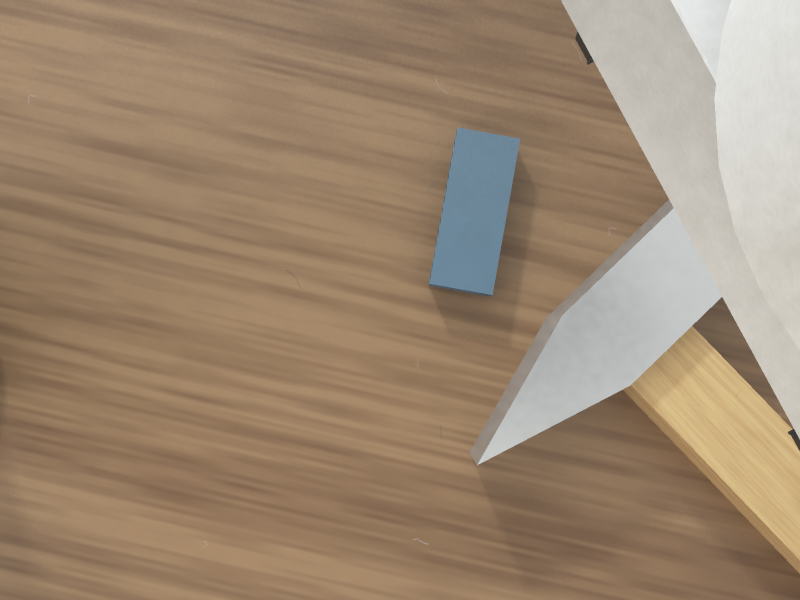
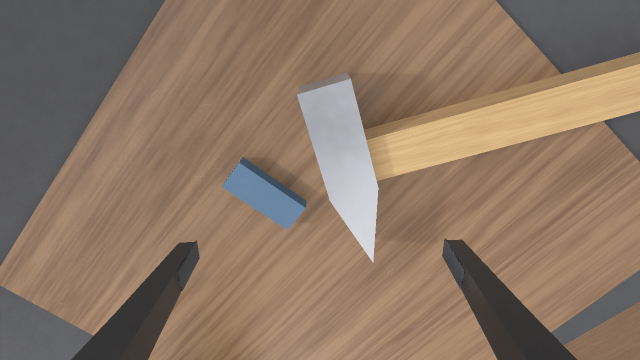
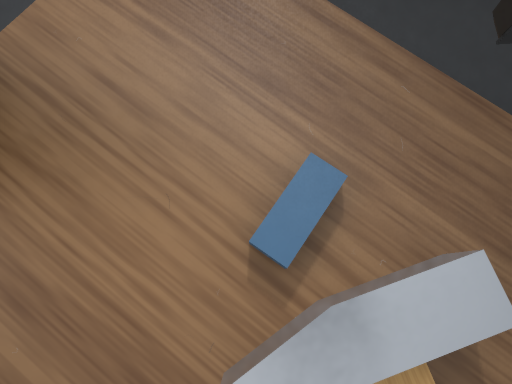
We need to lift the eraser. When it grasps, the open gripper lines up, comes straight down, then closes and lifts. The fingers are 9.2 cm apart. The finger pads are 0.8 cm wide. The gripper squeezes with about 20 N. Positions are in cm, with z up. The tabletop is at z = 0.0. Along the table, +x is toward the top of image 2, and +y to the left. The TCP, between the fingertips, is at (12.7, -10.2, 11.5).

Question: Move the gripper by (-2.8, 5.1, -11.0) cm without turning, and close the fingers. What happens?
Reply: It's held firmly, and lifts cleanly.
